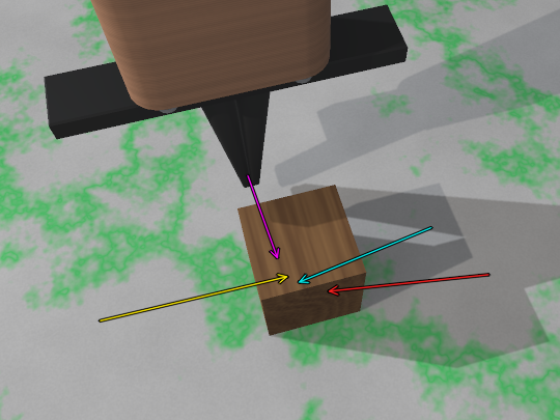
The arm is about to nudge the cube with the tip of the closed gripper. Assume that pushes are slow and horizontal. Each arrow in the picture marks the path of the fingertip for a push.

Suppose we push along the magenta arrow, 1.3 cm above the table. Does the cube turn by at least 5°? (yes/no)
yes
